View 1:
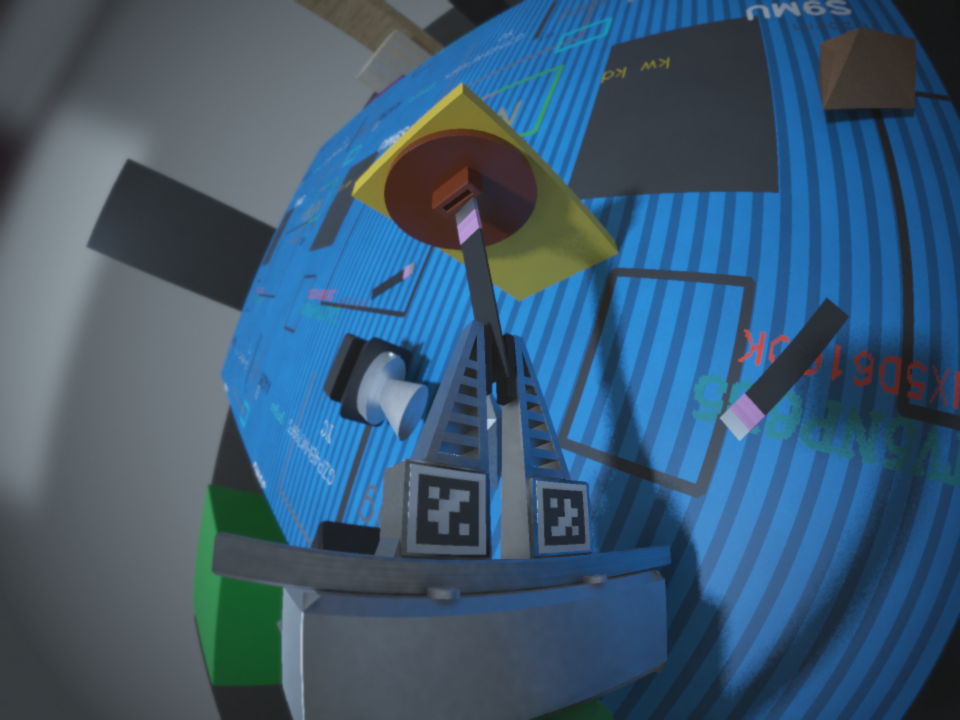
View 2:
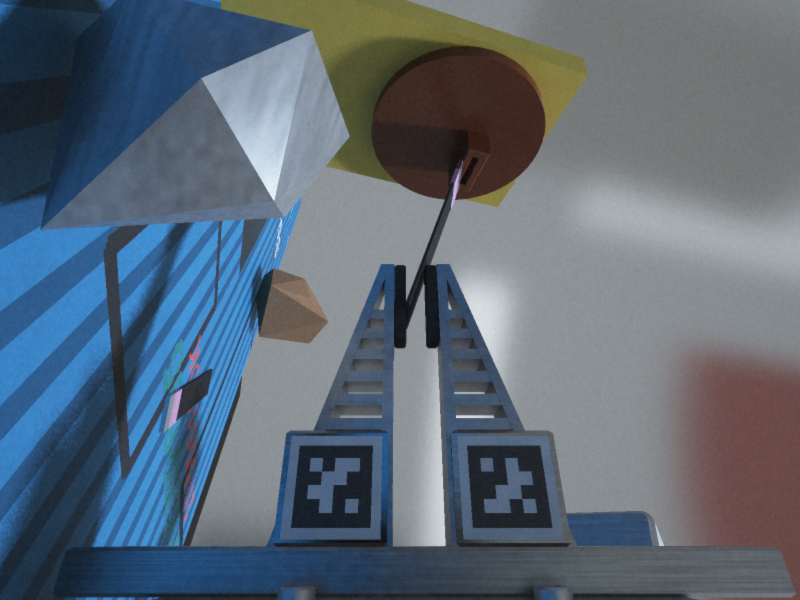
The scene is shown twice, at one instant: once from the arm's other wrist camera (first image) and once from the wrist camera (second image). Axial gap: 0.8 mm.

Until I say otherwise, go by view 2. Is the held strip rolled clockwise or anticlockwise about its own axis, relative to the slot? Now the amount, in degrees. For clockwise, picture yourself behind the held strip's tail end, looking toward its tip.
anticlockwise, 15°
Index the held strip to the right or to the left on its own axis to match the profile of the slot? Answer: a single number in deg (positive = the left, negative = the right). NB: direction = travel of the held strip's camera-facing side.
-15
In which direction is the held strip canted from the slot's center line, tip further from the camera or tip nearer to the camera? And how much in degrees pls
further, 9°
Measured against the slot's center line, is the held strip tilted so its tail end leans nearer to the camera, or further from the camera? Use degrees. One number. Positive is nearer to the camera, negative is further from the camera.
9
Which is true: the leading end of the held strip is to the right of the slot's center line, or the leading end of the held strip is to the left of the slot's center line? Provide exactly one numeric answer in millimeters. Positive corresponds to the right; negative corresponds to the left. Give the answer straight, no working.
-3
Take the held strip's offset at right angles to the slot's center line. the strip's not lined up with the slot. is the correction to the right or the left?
to the right
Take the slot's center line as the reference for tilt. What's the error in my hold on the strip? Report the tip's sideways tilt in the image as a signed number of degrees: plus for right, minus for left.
13°
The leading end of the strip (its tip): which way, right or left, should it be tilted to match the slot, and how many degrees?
Left, 13°
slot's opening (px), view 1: (457, 201)
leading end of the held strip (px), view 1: (465, 206)
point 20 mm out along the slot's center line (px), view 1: (456, 254)
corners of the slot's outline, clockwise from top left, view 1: (442, 208), (467, 190), (472, 193), (447, 212)
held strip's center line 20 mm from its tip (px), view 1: (477, 270)
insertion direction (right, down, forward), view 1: [-0.03, -0.90, 0.44]
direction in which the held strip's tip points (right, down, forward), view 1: [-0.17, -0.96, 0.21]
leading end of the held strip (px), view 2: (458, 174)
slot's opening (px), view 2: (468, 172)
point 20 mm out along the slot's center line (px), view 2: (470, 230)
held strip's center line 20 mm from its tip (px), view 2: (441, 222)
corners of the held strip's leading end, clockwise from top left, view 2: (459, 159), (463, 160), (458, 188), (454, 187)
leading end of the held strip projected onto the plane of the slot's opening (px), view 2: (458, 172)
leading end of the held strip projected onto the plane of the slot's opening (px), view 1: (465, 204)
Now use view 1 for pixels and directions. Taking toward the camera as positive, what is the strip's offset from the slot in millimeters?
-1 mm
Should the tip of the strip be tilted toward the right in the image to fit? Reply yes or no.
yes
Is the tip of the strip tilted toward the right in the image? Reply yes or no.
no
